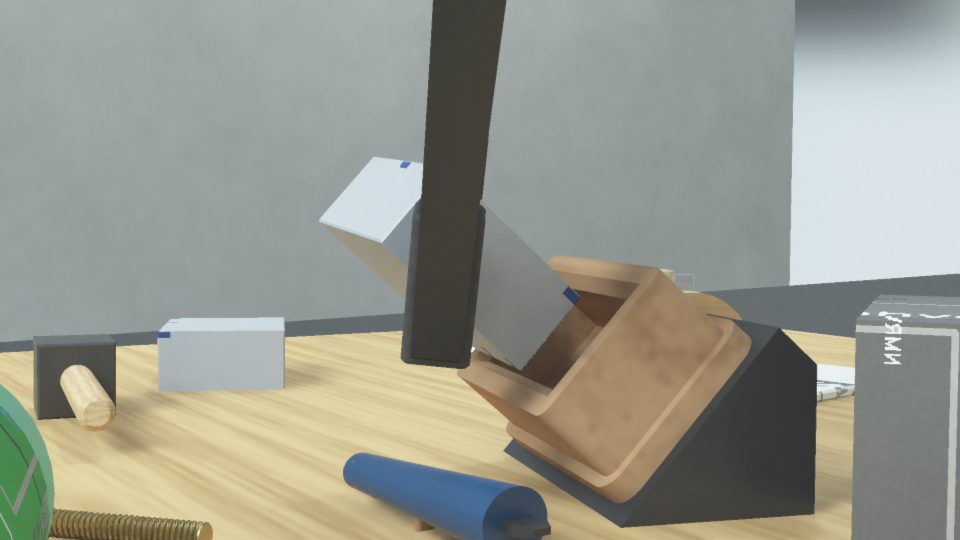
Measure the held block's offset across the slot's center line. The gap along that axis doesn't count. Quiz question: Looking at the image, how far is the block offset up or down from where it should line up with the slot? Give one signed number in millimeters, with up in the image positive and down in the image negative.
-3.5 mm

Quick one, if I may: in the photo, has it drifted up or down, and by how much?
Down, 3.5 mm

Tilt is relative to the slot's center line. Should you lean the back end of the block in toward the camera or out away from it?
away

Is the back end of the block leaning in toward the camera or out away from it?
toward

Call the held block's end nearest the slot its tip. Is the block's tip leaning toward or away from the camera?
It's leaning away from the camera.

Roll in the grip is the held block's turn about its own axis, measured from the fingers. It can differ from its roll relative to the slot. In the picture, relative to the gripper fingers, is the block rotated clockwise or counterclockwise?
It's rotated counterclockwise.

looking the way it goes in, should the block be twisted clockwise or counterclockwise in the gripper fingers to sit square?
clockwise

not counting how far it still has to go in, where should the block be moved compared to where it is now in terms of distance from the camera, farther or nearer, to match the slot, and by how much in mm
nearer, 2.9 mm
